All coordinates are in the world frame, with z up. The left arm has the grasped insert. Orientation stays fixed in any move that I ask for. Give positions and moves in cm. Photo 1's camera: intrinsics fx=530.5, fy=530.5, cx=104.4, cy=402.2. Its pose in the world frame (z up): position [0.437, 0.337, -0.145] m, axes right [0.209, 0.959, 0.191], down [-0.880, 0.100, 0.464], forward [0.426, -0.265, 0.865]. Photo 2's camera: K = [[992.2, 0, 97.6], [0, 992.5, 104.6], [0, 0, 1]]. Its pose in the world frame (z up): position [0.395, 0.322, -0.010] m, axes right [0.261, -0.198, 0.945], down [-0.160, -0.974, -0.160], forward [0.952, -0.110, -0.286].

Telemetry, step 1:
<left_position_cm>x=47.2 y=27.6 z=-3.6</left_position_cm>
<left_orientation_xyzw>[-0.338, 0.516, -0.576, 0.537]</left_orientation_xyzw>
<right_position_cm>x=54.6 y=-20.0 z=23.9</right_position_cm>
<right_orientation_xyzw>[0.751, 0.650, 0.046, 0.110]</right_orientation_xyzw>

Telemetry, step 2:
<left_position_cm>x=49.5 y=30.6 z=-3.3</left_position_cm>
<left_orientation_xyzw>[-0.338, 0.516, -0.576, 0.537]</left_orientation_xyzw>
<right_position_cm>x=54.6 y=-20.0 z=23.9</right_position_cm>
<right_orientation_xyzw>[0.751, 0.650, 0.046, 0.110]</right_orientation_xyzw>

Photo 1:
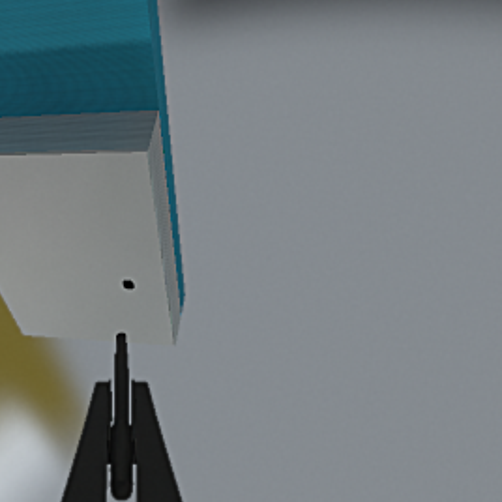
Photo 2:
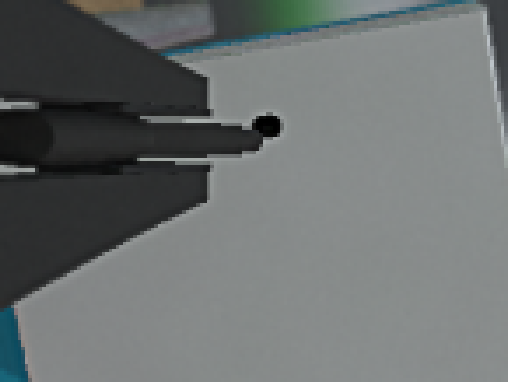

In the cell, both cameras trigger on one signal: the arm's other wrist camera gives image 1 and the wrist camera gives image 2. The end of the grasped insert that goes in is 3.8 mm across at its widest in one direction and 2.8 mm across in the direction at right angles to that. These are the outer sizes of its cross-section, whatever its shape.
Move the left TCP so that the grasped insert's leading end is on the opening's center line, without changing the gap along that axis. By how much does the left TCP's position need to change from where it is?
x=0.0 y=-0.2 z=0.0
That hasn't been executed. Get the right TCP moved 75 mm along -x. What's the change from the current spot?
x=-7.5 y=0.0 z=0.0
